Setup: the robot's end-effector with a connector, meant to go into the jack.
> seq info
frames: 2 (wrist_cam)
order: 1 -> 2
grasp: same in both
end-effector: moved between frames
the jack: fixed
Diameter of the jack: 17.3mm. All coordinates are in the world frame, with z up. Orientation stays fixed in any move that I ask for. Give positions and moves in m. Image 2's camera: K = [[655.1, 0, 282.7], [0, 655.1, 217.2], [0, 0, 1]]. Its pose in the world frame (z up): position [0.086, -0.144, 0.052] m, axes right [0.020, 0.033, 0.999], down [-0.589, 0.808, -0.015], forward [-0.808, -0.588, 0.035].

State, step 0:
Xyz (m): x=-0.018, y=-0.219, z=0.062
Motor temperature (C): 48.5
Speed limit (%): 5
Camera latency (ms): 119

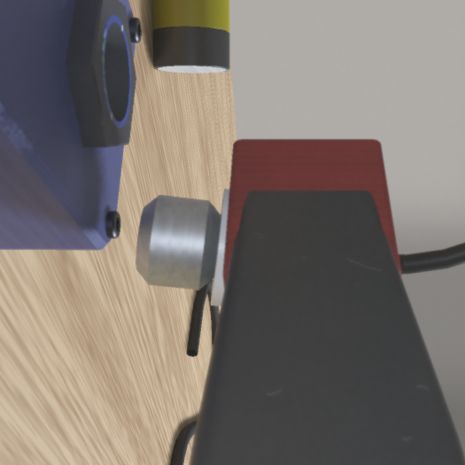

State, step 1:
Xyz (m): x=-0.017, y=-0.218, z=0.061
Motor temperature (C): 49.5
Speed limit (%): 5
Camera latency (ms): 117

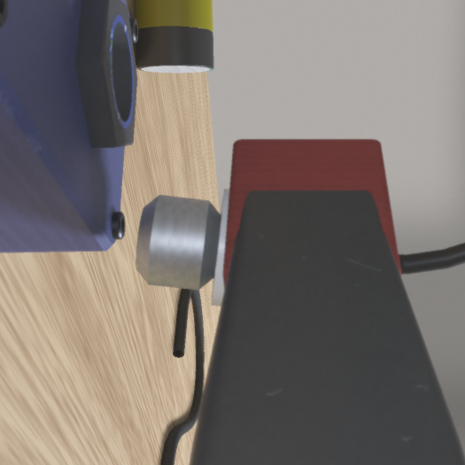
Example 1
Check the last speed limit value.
5%
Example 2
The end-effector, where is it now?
x=-0.017, y=-0.218, z=0.061
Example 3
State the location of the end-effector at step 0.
x=-0.018, y=-0.219, z=0.062
